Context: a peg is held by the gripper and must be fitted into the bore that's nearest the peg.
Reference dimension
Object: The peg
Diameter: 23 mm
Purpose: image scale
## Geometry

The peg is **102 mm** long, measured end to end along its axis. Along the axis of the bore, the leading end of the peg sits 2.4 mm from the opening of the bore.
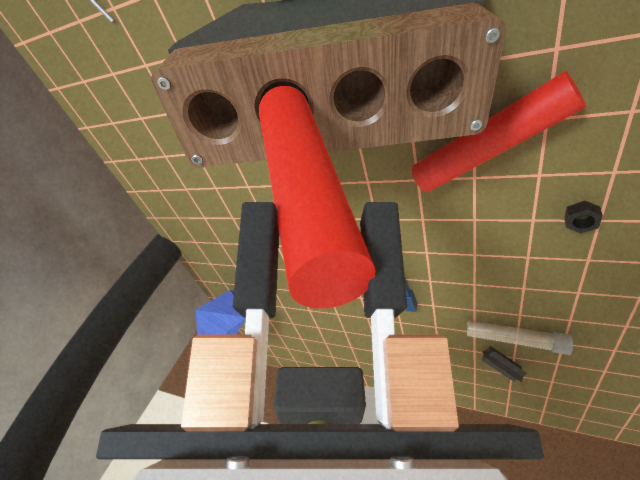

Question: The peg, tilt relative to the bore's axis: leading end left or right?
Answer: Left
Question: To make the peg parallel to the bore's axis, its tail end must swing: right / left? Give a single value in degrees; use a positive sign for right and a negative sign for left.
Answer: -11
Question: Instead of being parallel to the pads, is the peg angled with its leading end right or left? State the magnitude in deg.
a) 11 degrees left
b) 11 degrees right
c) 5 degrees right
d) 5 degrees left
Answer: a
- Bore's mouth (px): (284, 108)
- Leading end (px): (284, 111)
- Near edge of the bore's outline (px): (288, 83)
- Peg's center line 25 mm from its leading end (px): (291, 137)
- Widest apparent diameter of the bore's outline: 52 px
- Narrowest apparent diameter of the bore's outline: 48 px
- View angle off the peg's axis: 25 degrees
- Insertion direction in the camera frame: [0.00, -0.70, 0.71]
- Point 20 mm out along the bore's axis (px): (281, 129)
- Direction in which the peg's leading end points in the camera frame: [-0.19, -0.69, 0.70]
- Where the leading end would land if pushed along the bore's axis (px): (284, 109)
